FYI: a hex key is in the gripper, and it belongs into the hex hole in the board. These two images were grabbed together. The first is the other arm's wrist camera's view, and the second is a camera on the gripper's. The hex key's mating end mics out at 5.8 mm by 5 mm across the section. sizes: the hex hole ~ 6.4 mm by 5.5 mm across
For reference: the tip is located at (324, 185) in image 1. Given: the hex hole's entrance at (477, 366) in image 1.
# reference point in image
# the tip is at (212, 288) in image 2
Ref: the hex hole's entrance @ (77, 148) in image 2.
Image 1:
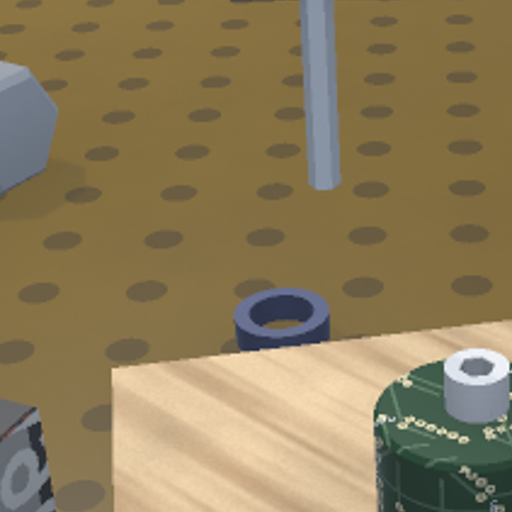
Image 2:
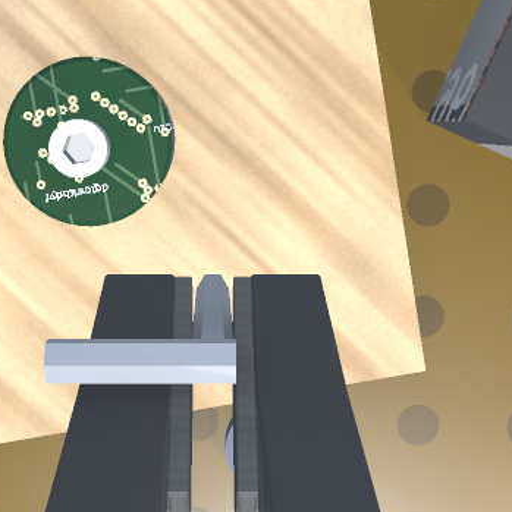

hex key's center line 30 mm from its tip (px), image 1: (317, 27)
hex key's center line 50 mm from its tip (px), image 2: (212, 346)
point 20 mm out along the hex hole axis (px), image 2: (65, 151)
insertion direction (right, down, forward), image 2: [-0.01, -0.11, 0.99]
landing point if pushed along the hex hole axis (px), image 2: (211, 270)
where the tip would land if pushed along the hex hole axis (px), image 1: (331, 299)
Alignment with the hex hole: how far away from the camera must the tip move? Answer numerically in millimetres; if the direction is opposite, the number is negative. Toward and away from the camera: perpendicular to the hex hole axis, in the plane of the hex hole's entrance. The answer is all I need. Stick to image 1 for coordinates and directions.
-24
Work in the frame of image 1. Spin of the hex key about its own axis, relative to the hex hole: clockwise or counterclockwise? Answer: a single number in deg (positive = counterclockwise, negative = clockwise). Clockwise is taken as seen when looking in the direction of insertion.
-9.7
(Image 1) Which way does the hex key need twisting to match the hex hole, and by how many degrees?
Counterclockwise, 9.7°
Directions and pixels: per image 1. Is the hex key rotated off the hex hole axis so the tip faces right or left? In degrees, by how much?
left, 0.7°
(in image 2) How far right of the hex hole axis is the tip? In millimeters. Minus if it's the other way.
+26
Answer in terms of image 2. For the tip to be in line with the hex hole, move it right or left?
left
